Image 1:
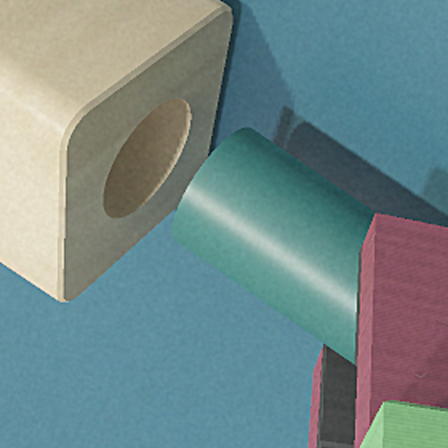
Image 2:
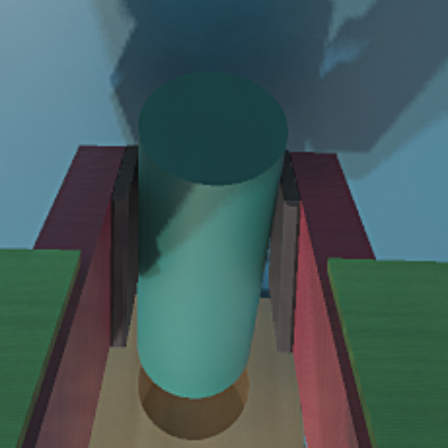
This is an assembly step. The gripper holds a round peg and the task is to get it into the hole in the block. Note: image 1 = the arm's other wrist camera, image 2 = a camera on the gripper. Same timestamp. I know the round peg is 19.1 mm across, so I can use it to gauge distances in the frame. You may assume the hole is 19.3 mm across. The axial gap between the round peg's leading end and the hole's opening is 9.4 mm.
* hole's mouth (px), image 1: (148, 159)
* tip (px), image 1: (214, 185)
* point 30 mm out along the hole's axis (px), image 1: (327, 276)
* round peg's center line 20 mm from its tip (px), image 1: (331, 265)
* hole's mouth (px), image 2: (193, 382)
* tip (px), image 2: (194, 341)
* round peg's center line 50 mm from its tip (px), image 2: (211, 148)
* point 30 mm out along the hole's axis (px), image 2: (196, 287)
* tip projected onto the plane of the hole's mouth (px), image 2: (193, 368)
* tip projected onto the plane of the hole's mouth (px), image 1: (159, 149)
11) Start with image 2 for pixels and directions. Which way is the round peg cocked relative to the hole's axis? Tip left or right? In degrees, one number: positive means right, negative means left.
-2
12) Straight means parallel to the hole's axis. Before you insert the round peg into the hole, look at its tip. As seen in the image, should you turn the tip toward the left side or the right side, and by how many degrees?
The right side, 2 degrees
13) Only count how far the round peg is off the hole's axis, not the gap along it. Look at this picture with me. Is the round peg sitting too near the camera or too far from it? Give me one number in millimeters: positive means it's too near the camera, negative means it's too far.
-2 mm
